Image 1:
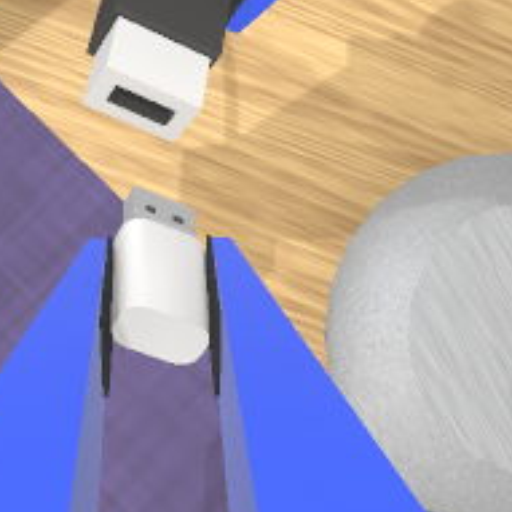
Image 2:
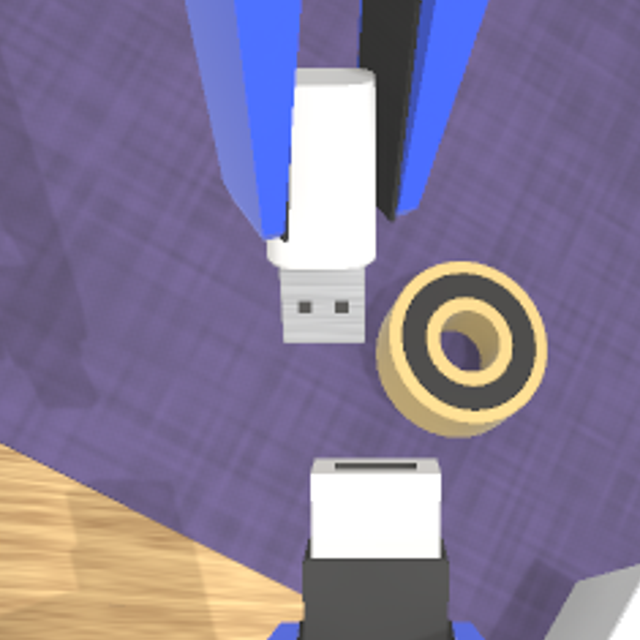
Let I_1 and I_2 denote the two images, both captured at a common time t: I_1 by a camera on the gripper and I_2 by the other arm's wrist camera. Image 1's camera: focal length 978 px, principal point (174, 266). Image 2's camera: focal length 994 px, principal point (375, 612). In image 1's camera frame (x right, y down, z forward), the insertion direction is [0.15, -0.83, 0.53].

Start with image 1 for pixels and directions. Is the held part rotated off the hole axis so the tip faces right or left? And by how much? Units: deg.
6° left

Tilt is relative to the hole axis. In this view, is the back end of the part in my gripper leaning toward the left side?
No

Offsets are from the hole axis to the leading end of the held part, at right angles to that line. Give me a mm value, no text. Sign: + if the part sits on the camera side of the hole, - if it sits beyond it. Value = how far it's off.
-3.5

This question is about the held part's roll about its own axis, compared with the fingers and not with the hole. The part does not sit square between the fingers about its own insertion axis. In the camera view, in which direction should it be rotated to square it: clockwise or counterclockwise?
Counterclockwise

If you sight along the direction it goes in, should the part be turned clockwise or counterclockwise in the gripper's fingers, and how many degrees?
Counterclockwise, 26 degrees

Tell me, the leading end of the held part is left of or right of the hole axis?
Right

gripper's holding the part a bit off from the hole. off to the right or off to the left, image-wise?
to the right

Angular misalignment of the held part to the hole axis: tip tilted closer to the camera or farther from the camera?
Farther

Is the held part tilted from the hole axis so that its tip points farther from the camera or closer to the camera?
Farther
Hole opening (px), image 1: (141, 106)
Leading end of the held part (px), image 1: (158, 205)
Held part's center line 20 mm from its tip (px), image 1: (159, 274)
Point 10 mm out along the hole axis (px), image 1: (132, 146)
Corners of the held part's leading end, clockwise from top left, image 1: (133, 184), (194, 208), (183, 226), (123, 203)
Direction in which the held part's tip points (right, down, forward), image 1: [-0.02, -0.62, 0.79]
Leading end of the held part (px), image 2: (324, 336)
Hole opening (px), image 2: (375, 466)
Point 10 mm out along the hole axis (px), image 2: (375, 400)
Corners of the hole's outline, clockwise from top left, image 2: (335, 463), (416, 463), (417, 469), (334, 469)
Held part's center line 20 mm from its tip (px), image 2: (320, 199)
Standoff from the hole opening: 1.92 cm
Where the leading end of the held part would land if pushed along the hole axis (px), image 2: (326, 464)
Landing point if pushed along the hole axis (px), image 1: (174, 125)
